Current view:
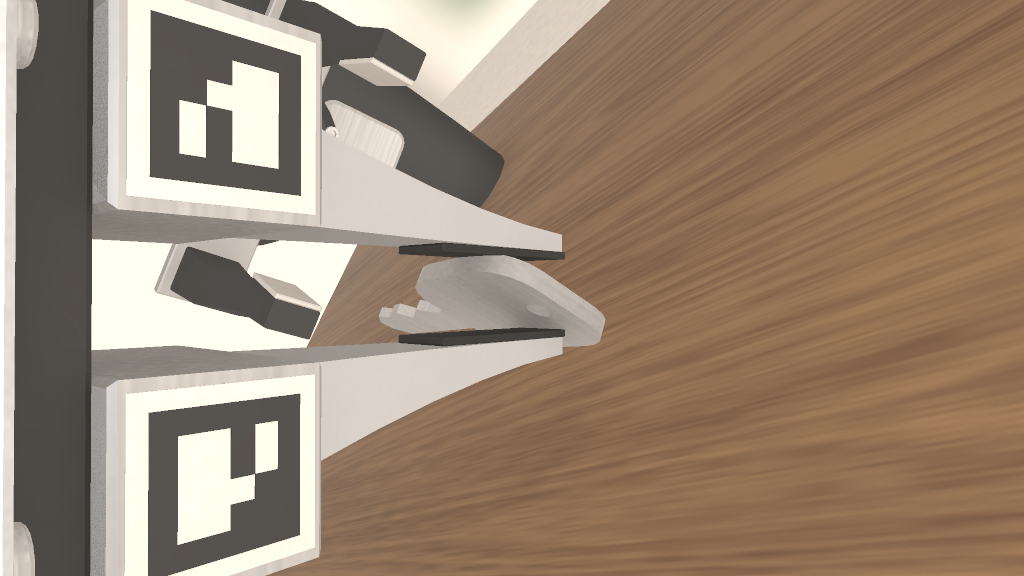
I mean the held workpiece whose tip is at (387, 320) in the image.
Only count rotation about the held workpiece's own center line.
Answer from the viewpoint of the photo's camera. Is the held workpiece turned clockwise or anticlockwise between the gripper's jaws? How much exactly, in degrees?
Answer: 27° clockwise

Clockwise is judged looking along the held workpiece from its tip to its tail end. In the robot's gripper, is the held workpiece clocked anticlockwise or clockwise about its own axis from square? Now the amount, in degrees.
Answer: 27° anticlockwise
